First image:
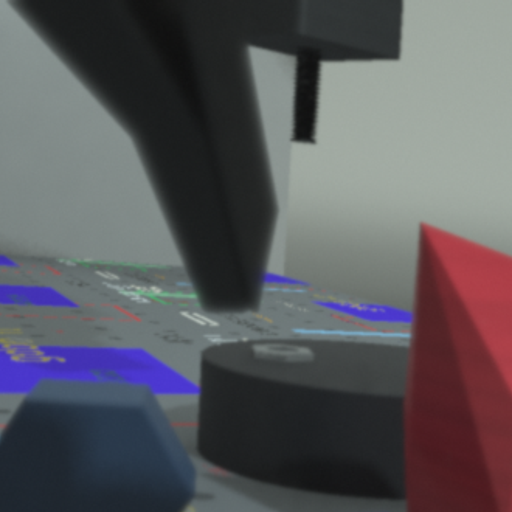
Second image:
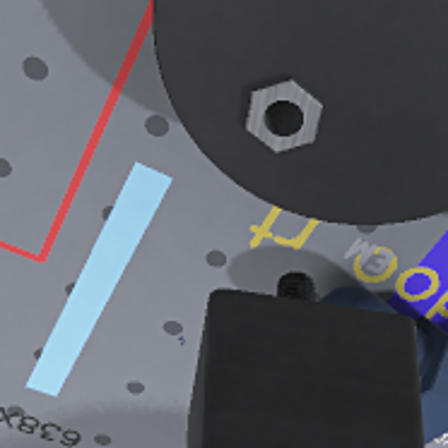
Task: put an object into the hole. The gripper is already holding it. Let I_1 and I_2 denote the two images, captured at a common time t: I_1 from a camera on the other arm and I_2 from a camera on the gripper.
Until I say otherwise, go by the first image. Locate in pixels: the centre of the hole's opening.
x=282, y=348
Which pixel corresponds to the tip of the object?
x=303, y=142
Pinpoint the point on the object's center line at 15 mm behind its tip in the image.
x=308, y=69
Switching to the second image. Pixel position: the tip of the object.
x=295, y=285
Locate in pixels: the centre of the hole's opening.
x=283, y=118
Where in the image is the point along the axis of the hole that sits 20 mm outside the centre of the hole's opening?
x=282, y=185
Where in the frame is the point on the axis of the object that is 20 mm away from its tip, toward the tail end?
x=295, y=378
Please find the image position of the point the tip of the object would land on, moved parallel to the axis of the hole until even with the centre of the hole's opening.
x=295, y=118
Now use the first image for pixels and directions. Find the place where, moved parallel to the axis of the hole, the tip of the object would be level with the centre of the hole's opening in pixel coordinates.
x=290, y=350
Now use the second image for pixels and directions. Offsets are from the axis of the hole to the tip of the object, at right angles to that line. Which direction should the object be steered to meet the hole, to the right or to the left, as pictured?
It should be steered to the left.
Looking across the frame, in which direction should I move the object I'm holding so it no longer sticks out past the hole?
To the left.
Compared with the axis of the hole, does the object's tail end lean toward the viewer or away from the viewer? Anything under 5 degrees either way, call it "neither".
neither
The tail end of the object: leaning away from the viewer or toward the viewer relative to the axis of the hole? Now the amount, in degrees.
0 degrees
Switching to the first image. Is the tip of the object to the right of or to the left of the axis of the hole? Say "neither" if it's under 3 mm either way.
neither
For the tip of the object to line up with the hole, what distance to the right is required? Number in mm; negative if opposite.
-1.7
